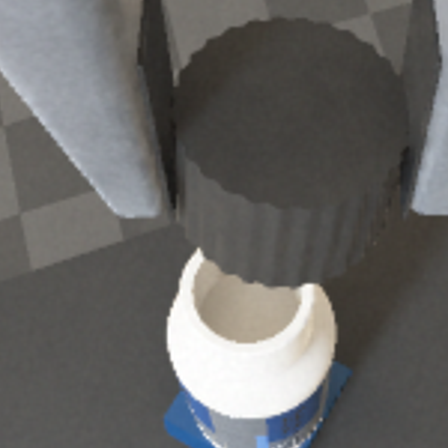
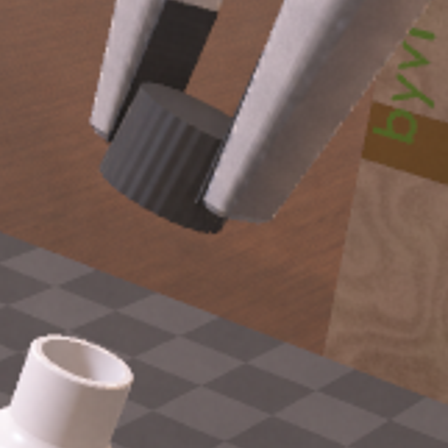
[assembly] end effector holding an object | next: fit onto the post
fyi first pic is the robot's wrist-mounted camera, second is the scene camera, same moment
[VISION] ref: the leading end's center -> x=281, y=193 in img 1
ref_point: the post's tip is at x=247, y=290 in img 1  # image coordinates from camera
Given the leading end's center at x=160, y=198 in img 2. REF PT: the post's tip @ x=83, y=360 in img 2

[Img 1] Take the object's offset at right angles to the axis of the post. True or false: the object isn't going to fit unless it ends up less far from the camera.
False

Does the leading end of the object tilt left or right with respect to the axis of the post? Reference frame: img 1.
left

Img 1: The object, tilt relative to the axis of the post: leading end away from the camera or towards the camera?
towards
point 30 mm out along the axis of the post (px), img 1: x=238, y=204
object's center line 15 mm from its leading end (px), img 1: x=291, y=114
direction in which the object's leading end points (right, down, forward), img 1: [-0.06, 0.47, 0.88]
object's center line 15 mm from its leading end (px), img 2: x=200, y=123
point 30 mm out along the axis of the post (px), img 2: x=137, y=215
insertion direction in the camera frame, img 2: [-0.30, 0.86, 0.41]
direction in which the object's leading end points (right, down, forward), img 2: [-0.43, 0.82, 0.38]
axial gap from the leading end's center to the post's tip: 35.8 mm
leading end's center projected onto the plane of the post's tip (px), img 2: x=94, y=374
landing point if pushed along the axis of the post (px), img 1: x=282, y=298

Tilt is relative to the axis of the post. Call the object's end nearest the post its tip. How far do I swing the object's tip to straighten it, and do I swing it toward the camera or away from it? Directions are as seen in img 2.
2°, away from the camera

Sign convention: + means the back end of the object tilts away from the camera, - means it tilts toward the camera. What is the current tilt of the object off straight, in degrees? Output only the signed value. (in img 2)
+2
